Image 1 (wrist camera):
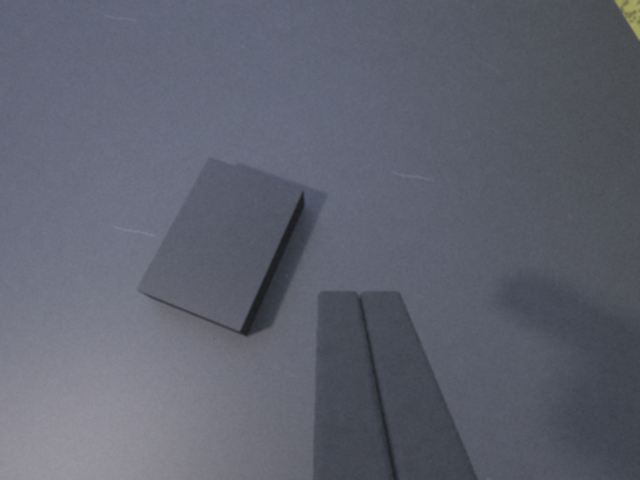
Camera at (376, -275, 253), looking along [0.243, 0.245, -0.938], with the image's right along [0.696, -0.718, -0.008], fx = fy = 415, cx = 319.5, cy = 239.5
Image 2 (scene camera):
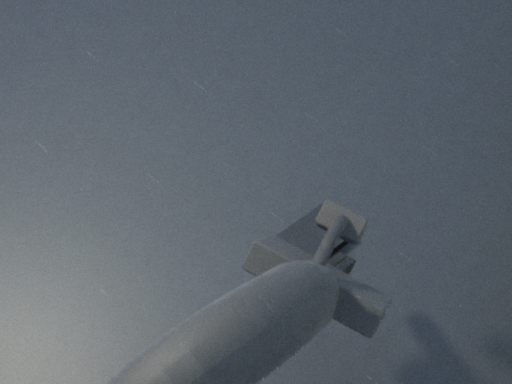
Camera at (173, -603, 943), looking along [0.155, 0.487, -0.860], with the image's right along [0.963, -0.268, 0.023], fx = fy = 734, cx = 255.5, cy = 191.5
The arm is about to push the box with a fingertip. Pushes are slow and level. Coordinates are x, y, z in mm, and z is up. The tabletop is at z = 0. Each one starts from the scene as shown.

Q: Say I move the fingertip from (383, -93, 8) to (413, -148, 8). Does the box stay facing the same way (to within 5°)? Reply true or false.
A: false

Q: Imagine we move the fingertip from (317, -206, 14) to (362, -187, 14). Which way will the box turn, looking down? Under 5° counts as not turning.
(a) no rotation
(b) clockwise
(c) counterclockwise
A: a

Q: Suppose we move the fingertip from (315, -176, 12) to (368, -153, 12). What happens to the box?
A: It slides, and turns clockwise by about 20° (seen from above).

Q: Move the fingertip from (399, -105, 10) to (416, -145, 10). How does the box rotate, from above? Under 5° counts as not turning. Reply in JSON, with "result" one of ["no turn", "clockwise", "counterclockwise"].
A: {"result": "clockwise"}
